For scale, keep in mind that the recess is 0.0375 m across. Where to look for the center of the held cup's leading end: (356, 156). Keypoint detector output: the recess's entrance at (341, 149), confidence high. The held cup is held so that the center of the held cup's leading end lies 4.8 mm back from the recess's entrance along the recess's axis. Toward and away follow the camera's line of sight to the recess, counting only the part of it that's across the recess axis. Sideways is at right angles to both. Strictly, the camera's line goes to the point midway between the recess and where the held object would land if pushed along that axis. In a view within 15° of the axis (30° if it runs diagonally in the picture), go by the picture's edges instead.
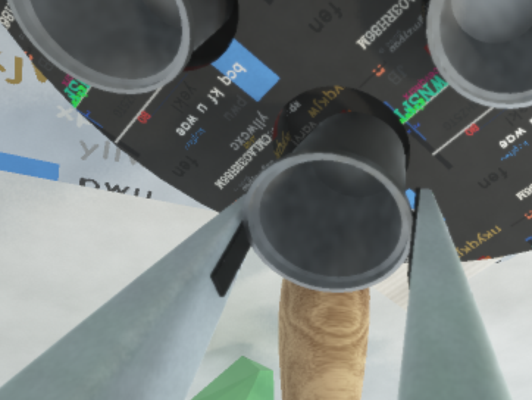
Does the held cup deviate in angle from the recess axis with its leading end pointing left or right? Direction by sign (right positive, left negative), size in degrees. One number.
1
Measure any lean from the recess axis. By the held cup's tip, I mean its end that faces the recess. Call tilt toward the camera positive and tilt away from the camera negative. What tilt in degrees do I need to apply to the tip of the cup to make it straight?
+4°
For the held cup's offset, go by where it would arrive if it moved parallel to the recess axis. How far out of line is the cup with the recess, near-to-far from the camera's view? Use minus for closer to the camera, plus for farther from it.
-3 mm
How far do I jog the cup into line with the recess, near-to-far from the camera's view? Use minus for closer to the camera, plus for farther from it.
+3 mm
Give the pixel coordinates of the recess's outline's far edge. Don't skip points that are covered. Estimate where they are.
(323, 200)
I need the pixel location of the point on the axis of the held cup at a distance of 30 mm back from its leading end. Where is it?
(328, 228)
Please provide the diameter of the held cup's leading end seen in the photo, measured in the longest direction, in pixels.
98 px
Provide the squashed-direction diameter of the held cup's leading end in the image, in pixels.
84 px
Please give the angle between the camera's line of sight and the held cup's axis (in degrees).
30 degrees
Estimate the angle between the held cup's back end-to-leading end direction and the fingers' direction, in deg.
7 degrees
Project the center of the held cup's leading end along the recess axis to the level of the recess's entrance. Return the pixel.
(359, 147)
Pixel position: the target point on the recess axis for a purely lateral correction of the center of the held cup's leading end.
(337, 159)
